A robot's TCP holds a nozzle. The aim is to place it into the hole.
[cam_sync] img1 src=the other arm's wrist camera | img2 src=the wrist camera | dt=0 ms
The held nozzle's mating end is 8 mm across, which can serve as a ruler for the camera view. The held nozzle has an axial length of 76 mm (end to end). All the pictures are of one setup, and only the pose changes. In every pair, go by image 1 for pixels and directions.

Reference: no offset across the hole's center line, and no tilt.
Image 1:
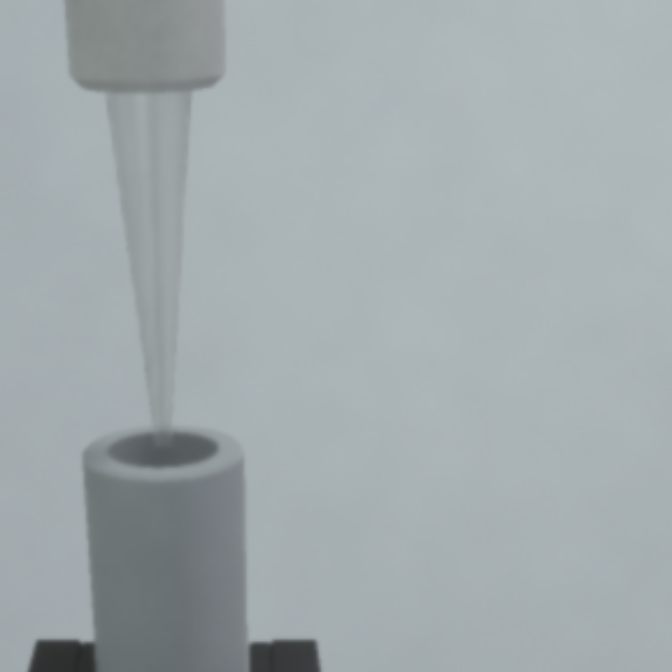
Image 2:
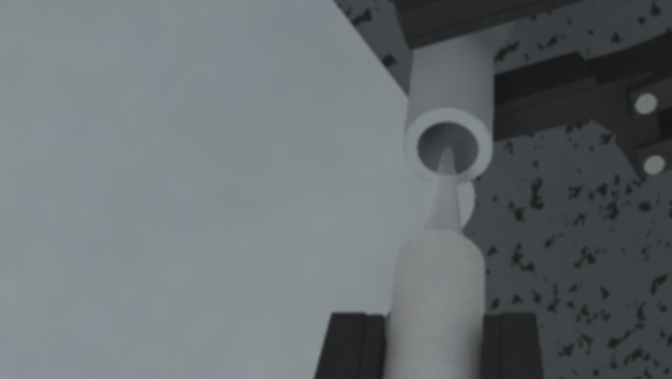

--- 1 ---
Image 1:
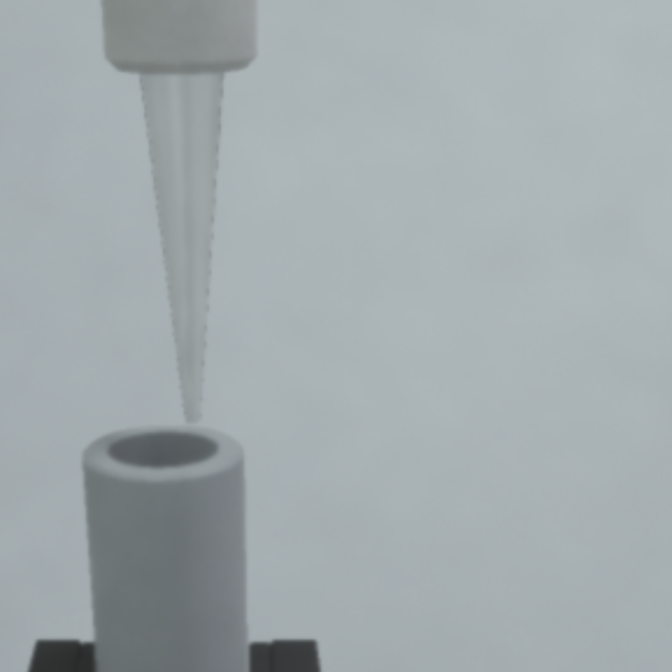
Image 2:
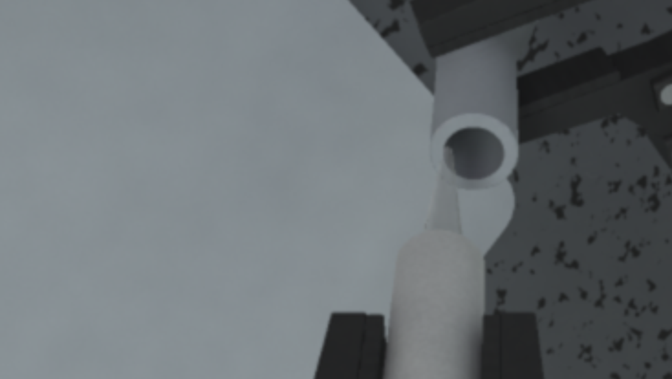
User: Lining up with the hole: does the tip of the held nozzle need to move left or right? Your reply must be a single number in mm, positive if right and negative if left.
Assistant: -3.1
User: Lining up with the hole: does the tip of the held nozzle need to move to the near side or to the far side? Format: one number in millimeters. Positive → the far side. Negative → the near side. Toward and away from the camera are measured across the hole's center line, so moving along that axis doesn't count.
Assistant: -3.8
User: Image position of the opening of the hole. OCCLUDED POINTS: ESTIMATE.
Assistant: (163, 449)
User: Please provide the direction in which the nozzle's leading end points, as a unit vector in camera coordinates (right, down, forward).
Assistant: [0.01, 0.89, 0.45]

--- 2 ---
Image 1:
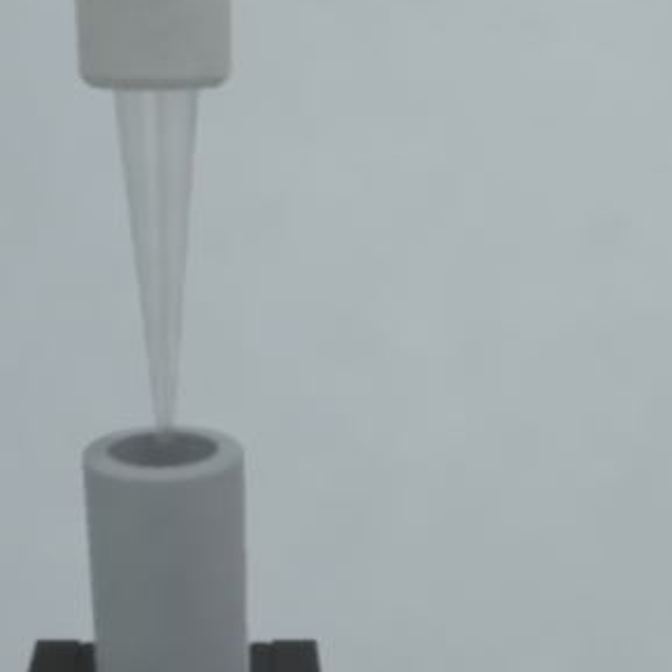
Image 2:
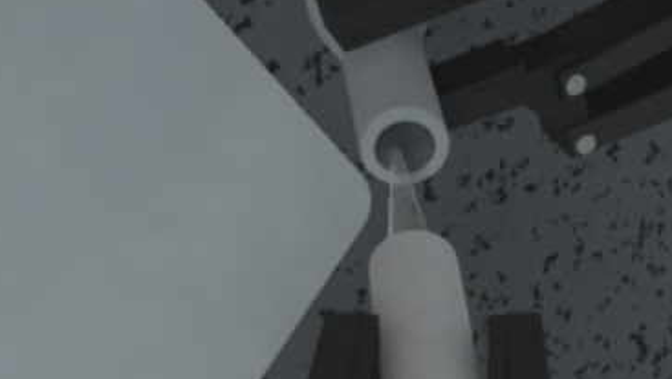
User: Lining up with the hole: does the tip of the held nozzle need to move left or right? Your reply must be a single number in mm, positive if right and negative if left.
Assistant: -0.3
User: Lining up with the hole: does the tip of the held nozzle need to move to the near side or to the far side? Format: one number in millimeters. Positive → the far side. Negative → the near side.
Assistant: -1.8
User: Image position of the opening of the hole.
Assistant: (163, 449)
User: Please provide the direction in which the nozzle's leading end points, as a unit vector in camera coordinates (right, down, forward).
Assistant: [0.00, 0.91, 0.42]
